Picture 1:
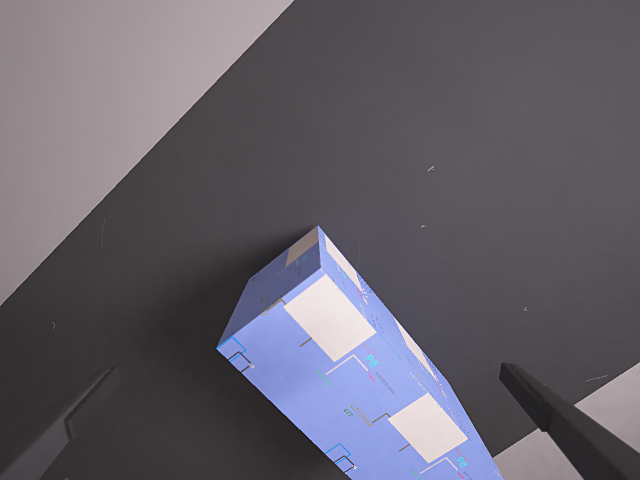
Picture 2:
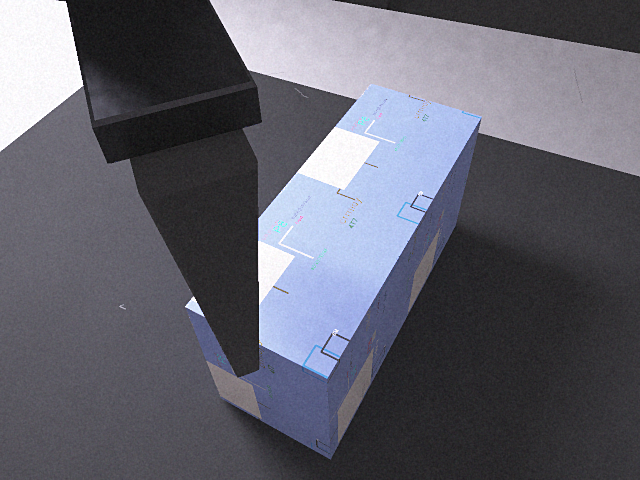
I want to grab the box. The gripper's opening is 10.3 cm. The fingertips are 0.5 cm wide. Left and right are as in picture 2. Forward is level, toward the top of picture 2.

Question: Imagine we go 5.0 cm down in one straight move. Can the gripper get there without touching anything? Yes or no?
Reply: Yes
